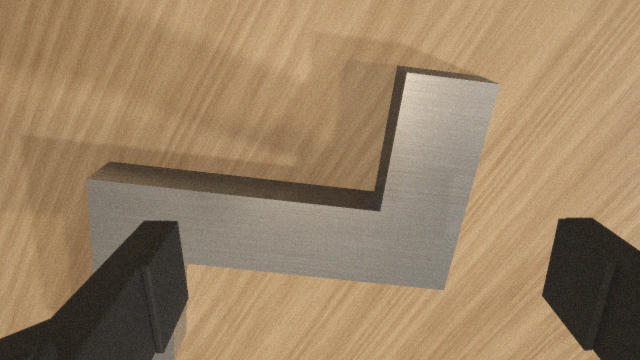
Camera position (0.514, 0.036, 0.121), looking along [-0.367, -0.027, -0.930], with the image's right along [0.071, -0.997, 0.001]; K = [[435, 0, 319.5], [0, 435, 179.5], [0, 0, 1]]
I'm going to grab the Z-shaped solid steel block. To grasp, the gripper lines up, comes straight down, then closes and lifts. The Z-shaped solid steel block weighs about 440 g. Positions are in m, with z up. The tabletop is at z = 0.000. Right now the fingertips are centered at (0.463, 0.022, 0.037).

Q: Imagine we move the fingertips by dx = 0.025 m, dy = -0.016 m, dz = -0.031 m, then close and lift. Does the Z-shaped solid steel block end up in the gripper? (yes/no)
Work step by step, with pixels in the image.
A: Open fingertips: (271, 123) and (573, 121)
Their height above the table: 0.006 m
Way in: clear.
The fingers overlap it by 0.008 m from their tips.
Width at the pads: 0.025 m
Once gripped, the pads press on it head-on.
Weight: about 440 g
Center of mass: (276, 225), 0.053 m horizontally from the middle of where it's gripped
The pads can hold that.
Answer: yes

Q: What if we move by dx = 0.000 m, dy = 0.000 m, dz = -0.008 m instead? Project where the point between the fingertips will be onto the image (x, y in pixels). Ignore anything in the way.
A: (363, 241)

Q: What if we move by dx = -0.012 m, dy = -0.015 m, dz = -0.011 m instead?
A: (415, 280)

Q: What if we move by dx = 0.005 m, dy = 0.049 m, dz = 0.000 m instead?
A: (144, 224)

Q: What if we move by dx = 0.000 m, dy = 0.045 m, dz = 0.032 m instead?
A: (94, 352)

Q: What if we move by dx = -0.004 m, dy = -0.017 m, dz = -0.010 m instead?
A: (428, 257)
